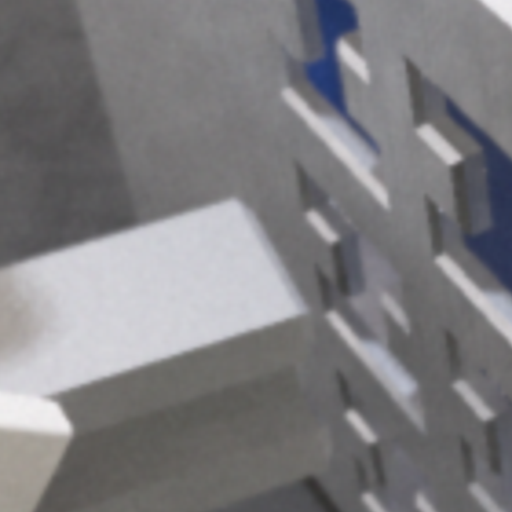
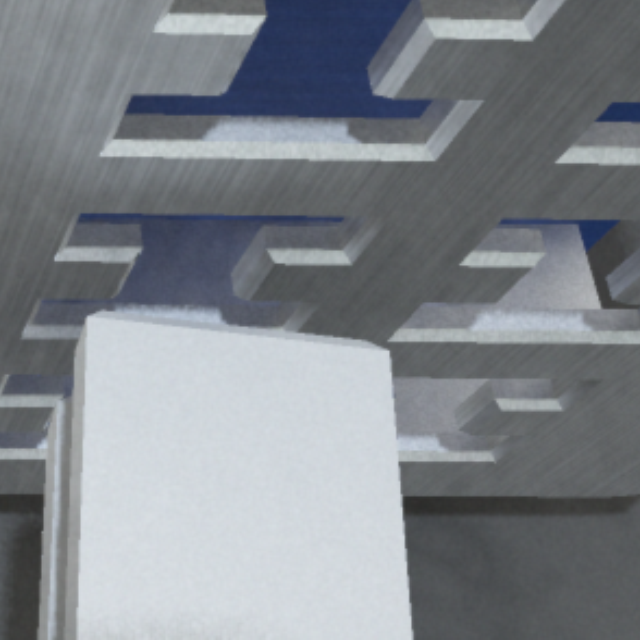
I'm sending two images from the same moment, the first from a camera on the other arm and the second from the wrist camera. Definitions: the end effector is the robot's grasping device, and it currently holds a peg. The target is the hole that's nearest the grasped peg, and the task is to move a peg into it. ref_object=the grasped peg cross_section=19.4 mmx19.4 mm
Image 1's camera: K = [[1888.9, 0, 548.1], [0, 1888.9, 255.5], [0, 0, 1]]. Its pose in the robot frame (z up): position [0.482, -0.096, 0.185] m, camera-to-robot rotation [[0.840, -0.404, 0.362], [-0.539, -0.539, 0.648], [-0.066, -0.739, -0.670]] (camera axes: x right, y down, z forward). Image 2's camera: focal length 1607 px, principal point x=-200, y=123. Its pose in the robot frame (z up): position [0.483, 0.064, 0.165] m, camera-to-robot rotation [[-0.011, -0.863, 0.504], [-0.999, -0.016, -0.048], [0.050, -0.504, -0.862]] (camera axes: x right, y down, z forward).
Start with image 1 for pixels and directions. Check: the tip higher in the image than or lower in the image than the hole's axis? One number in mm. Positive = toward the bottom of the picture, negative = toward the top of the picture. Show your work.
Tip at x=292, y=329, hole at x=359, y=297
Gap along the axis ≈ 7.4 mm
Pushed straight in, it lands at x=359, y=298
Its miss has a component of 1.1 px toward the bottom of the picture
Scale that way ≈ 10.28 px/mm
Offset = 1.1 / 10.28 = 0.1 mm
Answer: 0.1
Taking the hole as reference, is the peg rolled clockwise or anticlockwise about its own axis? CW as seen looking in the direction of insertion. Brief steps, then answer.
Across its tip, its midline runs from x=280, y=260 to x=304, y=395
Matched to the hole, that would run from x=281, y=262 to x=302, y=392
So it's rolled about 3° anticlockwise
Answer: Anticlockwise
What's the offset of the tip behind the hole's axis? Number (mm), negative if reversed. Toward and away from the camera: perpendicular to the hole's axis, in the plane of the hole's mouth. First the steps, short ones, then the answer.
Image 1: tip at x=292, y=329, hole at x=359, y=297
Image 2: tip at x=205, y=378, hole at x=191, y=282
Let g be the gap along the axis, d the offset away from image 1's camera, and s the offset downward in image 1
s ≈ 0.1 mm
In image 1 it looks 7.1 mm out along the axis: 0.96 g + 0.27 d = 7.1
In image 2 it looks 0.0 mm across the axis (right is positive): -0.89 d + 0.45 s = 0.0
Solving: g = 7.4 mm, d = 0.1 mm
Answer: 0.1
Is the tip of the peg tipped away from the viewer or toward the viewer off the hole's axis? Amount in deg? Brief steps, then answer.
If it were straight, the peg would be seen about 77° from end-on
It's seen about 81° from end-on
Its tail end leans 81 - 77 = 4° away from the viewer, so its tip points toward the viewer
Answer: Toward, 4 degrees
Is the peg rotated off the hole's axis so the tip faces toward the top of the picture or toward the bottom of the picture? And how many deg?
Down, 7 degrees
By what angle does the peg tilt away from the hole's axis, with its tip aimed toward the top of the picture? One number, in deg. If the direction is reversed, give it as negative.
-7
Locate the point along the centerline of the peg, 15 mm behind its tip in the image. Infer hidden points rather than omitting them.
x=140, y=379
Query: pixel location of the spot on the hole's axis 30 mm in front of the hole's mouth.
x=72, y=432
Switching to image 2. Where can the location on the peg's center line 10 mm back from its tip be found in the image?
x=206, y=516
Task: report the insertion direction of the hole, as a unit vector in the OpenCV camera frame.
[-0.01, -0.86, 0.50]
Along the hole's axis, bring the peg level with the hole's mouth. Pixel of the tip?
x=191, y=282
